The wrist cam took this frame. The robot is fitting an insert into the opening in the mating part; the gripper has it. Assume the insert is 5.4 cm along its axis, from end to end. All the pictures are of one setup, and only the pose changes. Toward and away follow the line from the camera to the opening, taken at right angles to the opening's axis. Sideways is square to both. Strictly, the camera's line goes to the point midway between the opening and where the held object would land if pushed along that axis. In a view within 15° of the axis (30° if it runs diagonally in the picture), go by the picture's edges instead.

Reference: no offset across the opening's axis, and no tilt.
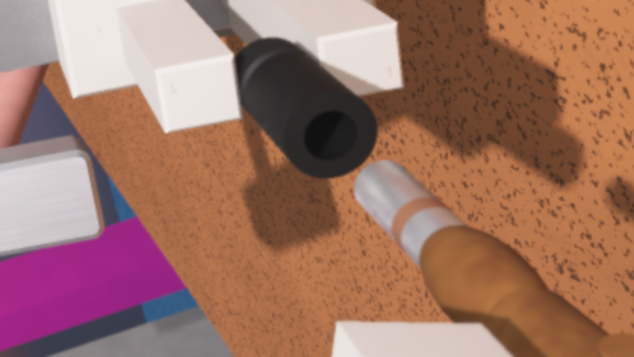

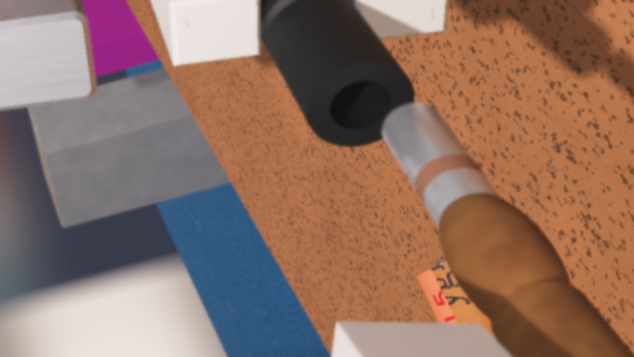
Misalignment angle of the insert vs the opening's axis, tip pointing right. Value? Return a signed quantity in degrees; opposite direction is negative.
1
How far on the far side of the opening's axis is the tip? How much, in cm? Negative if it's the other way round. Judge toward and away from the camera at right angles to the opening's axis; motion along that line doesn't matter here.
0.30
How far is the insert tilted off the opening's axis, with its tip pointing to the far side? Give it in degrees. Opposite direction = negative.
2
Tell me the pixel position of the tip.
(410, 125)
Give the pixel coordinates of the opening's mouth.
(360, 105)
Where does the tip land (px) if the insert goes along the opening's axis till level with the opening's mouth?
(398, 107)
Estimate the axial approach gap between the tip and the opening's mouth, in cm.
0.37

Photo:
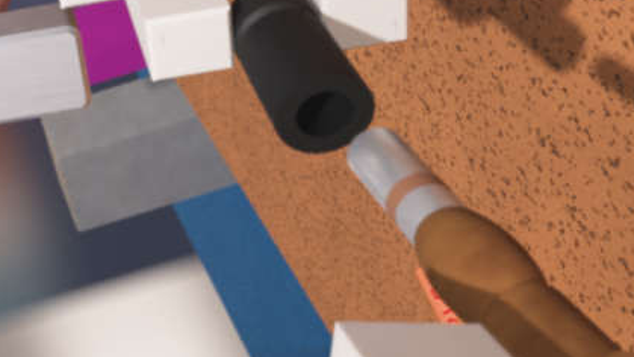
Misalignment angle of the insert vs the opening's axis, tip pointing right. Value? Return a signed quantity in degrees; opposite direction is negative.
-6
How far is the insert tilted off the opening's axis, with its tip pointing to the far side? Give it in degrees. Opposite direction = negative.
4
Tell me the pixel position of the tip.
(374, 150)
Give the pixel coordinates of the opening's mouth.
(324, 114)
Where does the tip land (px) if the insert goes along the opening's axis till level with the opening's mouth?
(344, 104)
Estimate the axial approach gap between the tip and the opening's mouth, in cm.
0.96
